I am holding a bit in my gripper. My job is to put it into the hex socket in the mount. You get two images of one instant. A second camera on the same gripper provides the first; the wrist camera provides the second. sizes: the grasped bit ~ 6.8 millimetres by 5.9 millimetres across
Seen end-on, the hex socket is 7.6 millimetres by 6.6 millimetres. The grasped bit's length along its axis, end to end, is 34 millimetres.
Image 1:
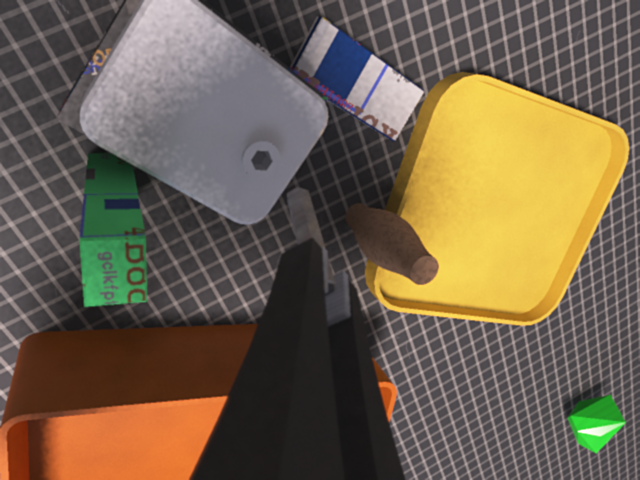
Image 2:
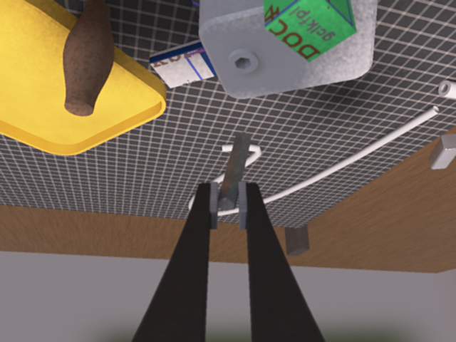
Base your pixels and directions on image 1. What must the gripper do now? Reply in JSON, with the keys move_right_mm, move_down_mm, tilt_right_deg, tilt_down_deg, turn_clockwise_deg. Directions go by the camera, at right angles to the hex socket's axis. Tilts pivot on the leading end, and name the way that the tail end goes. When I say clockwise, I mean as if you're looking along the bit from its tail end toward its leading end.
{"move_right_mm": -0.4, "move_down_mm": -0.6, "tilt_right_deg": 8, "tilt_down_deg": -21, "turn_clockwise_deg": -16}
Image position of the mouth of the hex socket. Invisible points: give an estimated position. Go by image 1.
[261, 160]
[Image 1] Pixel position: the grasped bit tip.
[297, 195]
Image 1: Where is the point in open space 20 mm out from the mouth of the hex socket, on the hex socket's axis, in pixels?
[278, 177]
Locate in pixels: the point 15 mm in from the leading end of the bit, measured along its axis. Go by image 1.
[307, 232]
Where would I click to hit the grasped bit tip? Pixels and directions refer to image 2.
[243, 137]
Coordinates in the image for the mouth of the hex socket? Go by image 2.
[243, 63]
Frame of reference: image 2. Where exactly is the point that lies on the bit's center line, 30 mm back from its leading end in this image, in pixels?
[228, 195]
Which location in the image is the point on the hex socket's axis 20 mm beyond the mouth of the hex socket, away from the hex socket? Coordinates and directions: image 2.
[244, 102]
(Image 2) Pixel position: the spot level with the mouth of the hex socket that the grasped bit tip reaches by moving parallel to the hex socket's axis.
[241, 63]
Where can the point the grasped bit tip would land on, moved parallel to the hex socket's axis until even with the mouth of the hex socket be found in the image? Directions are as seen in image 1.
[263, 162]
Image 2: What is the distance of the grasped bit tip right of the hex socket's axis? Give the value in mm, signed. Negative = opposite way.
-0.7
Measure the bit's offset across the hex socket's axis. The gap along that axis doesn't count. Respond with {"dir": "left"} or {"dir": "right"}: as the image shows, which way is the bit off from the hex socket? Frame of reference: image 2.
{"dir": "left"}
